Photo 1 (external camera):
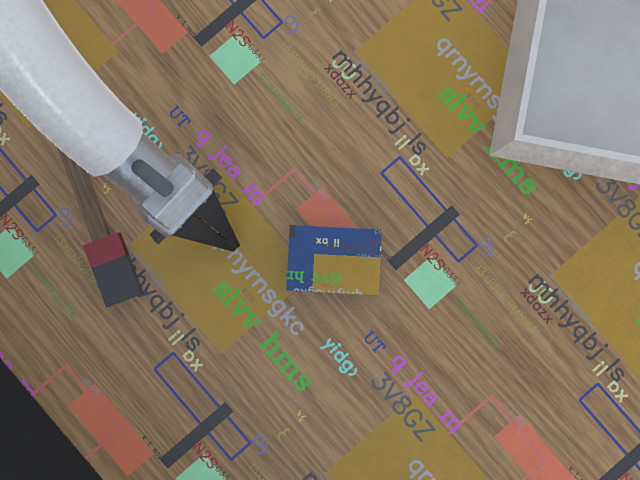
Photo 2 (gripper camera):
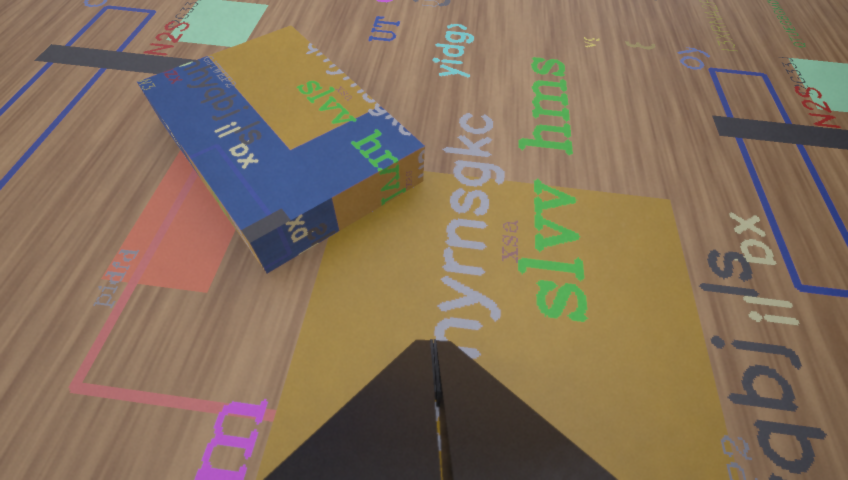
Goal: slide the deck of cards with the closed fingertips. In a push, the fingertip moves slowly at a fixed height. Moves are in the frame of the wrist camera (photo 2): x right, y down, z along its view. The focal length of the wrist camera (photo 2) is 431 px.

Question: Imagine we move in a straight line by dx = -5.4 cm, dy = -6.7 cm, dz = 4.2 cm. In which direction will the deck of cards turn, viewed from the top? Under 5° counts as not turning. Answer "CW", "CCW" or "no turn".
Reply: no turn
